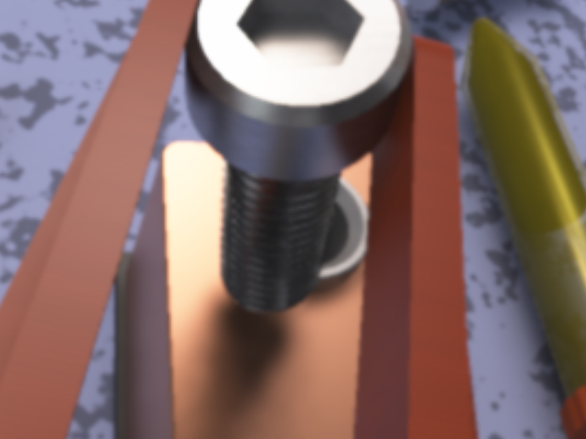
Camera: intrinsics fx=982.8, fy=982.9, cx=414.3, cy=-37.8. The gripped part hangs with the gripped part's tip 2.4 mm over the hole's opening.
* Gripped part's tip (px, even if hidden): (270, 265)
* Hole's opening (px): (304, 215)
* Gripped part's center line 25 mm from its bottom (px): (280, 183)
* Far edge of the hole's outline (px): (320, 180)
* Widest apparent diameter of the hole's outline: 101 px
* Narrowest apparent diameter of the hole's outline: 80 px
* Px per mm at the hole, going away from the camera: 4.8
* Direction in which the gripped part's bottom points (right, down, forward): [-0.16, 0.67, 0.73]
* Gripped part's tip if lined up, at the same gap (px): (308, 206)
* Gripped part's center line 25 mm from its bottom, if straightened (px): (316, 162)
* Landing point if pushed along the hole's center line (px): (266, 274)
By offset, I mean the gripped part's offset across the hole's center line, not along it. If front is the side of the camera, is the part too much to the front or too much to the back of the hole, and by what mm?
Too much to the front, 13 mm.
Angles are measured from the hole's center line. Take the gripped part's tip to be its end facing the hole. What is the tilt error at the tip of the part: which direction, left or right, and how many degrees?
Right, 7°
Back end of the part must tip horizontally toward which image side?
Right
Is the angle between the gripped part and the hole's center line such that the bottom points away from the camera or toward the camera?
Away
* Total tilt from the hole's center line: 14 deg
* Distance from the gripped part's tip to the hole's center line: 14 mm
